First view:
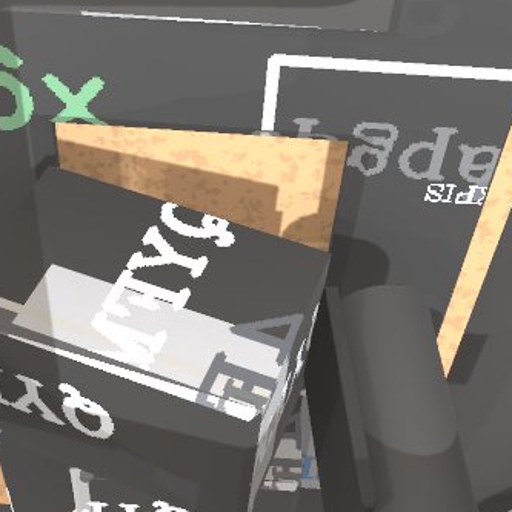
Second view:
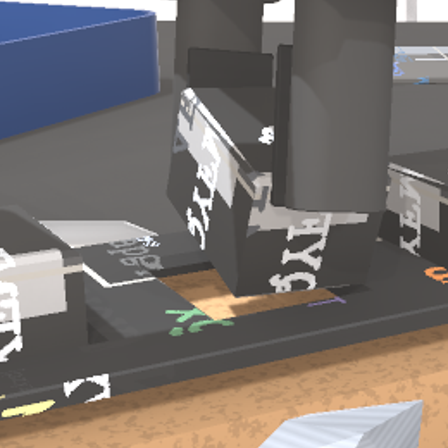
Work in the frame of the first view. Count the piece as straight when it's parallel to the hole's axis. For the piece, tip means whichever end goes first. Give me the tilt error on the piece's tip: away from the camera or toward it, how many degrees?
Toward the camera, 5°
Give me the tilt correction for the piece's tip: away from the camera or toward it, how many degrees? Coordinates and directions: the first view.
Away from the camera, 5°
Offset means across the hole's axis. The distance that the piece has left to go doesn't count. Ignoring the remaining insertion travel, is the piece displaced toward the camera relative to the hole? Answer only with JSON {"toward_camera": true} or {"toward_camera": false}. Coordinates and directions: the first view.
{"toward_camera": false}
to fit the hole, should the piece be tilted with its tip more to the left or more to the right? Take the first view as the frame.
left
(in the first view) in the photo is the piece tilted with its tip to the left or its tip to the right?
right
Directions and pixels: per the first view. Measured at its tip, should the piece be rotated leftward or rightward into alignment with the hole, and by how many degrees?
Leftward, 18°
